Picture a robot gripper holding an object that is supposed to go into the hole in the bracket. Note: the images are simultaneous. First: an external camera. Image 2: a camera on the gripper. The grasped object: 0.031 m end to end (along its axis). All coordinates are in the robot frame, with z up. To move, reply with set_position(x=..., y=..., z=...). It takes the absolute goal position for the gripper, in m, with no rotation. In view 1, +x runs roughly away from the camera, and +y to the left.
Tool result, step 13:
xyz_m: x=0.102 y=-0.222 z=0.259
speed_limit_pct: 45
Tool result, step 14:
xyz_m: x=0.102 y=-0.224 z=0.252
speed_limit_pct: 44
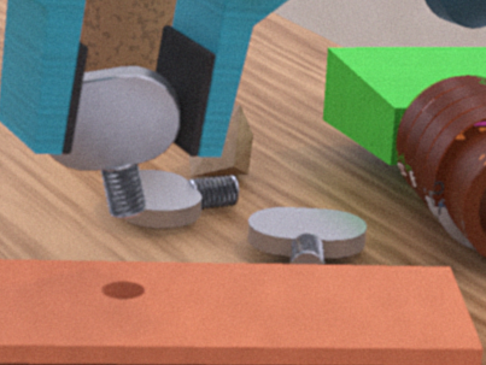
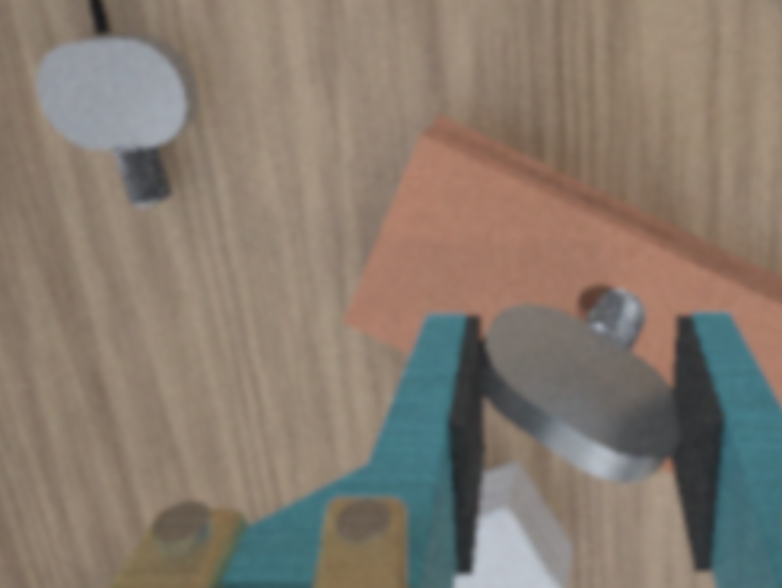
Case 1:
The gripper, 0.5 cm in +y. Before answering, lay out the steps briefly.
Now at x=0.102 y=-0.224 z=0.252
Move by x=0.000 y=0.005 z=0.000
x: 0.102 + 0.000 = 0.102
y: -0.224 + 0.005 = -0.219
z: 0.252 + 0.000 = 0.252
Final answer: set_position(x=0.102, y=-0.219, z=0.252)
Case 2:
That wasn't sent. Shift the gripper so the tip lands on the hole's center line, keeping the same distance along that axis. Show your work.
Now at x=0.102 y=-0.224 z=0.252
Move by x=-0.009 y=0.000 z=0.000
x: 0.102 - 0.009 = 0.093
y: -0.224 + 0.000 = -0.224
z: 0.252 + 0.000 = 0.252
Final answer: set_position(x=0.093, y=-0.224, z=0.252)
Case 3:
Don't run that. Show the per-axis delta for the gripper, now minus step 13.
x=0.000 y=-0.002 z=-0.007
